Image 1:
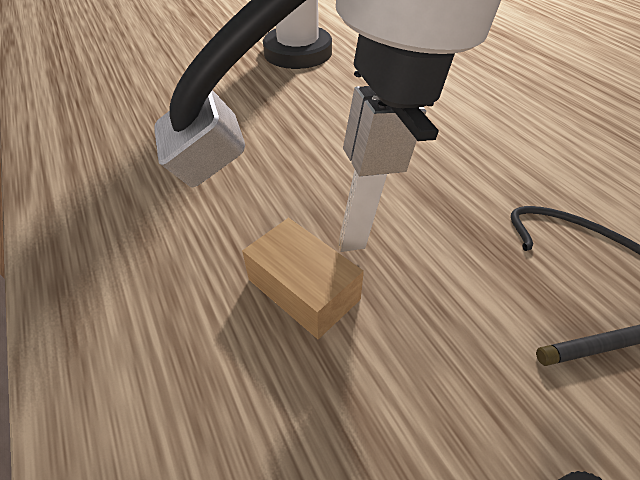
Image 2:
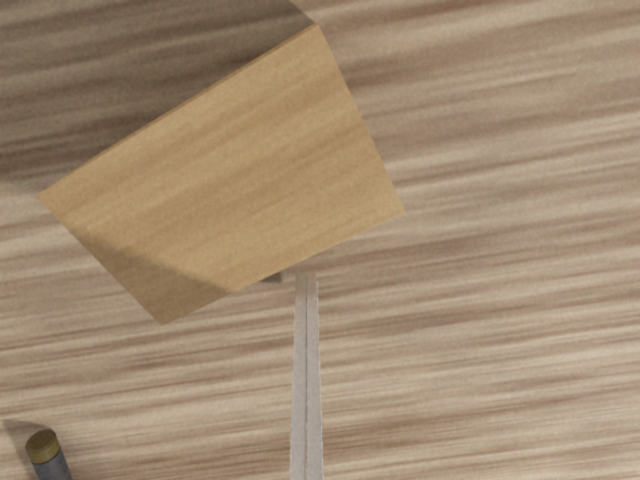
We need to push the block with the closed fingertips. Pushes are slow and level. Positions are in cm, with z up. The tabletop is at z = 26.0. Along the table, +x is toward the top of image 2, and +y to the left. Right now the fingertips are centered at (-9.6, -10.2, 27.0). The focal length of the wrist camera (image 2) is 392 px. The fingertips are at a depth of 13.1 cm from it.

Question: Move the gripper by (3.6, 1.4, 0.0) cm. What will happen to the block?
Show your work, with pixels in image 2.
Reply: The push goes from (306, 293) to (253, 194).
In image 2, it goes mostly up.
The center of mass is at (236, 178). Projected to the push's height, it's at (239, 170).
The push's line passes through the center of mass.
Pushing up, through the center of mass, slides it with almost no turn.
Answer: It slides along with almost no turn.
